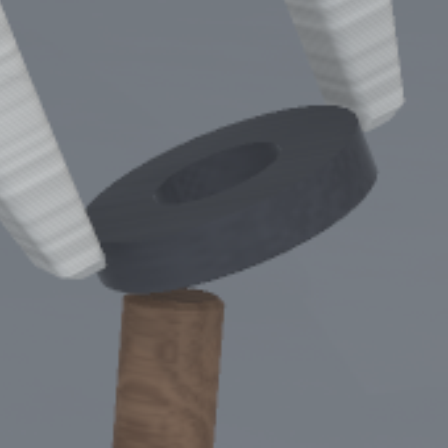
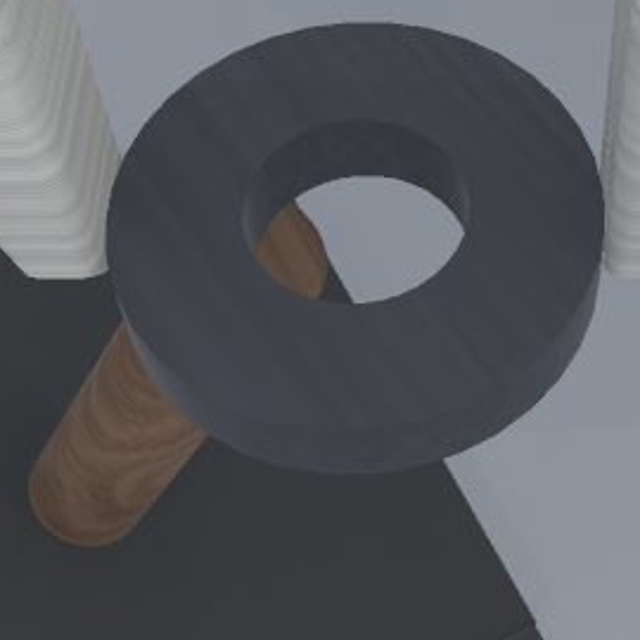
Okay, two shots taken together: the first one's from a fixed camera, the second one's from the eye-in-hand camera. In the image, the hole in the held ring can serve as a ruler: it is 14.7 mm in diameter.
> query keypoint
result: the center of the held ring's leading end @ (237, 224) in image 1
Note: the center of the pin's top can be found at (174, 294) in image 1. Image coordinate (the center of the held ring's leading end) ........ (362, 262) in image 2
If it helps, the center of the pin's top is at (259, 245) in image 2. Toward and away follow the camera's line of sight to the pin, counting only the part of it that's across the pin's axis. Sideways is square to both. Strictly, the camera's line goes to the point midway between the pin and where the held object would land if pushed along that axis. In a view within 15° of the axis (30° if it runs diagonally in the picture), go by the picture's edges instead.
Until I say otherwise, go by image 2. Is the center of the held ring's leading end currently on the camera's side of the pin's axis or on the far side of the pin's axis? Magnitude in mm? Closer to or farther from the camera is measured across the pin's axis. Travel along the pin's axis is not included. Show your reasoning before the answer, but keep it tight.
Image 2: leading end at (362, 262), pin at (259, 245)
Image 1: leading end at (237, 224), pin at (174, 294)
Let g be the gap along the axis, d the offset away from image 2's camera, and s the offset to the right in image 2
s ≈ 6.5 mm
In image 2 it looks 3.1 mm out along the axis: 0.59 g + 0.81 d - 0.04 s = 3.1
In image 1 it looks 8.2 mm out along the axis: 0.98 g + 0.18 d - 0.01 s = 8.2
Solving: g = 8.9 mm, d = -2.3 mm
So: camera's side, 2.3 mm
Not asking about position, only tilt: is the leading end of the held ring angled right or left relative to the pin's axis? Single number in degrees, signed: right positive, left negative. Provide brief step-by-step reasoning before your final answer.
Leading end at (362, 262)
10 mm back along its center line: (351, 174)
If it were straight, that would be at (423, 187)
The difference has a component of 65.4 px left
At about 15.81 px/mm, that's 65.4 / 15.81 = 4.1 mm
Its back end leans asin(4.1 / 10) = 24° that way, so its leading end points right
So: 24
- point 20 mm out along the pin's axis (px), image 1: (187, 115)
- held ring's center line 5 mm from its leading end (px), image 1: (221, 183)
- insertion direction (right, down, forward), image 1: [-0.04, 0.98, 0.21]
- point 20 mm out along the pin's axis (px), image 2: (366, 94)
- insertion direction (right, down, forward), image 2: [-0.45, 0.48, 0.75]
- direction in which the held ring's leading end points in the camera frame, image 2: [0.00, 0.56, 0.83]
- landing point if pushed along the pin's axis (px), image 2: (315, 319)
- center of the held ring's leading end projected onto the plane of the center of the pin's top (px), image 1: (231, 302)
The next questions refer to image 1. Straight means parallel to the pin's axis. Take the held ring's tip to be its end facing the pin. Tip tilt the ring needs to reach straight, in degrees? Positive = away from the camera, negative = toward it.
-10°
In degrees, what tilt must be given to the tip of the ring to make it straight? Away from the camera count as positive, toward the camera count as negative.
-10°
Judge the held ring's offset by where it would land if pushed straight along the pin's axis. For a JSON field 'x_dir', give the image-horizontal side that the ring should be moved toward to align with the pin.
left
